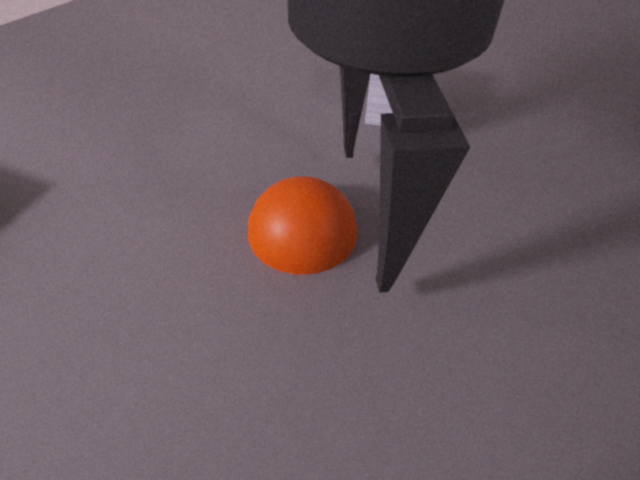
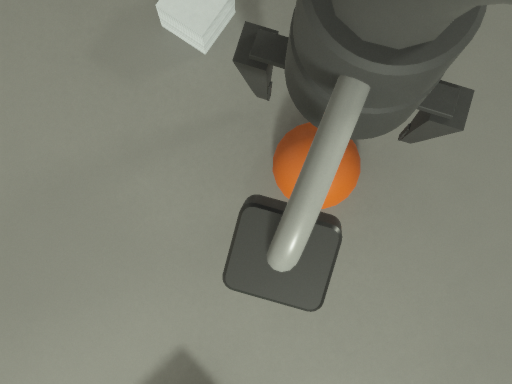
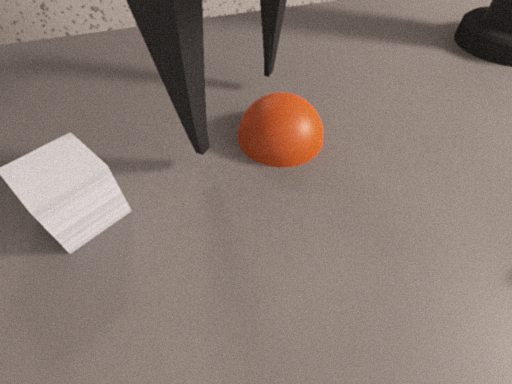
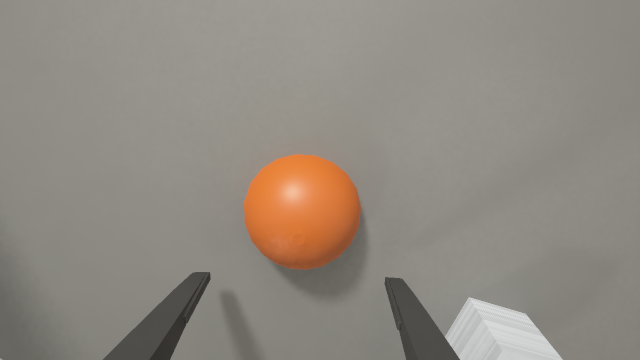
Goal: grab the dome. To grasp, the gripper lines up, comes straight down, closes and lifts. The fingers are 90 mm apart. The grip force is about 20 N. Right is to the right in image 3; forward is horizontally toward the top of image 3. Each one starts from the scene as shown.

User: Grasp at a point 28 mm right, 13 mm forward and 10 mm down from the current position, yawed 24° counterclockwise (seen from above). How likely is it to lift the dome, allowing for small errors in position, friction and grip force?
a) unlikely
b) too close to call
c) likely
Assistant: a

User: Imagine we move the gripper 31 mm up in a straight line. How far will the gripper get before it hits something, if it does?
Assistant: All the way

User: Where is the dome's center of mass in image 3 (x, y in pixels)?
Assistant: (281, 124)
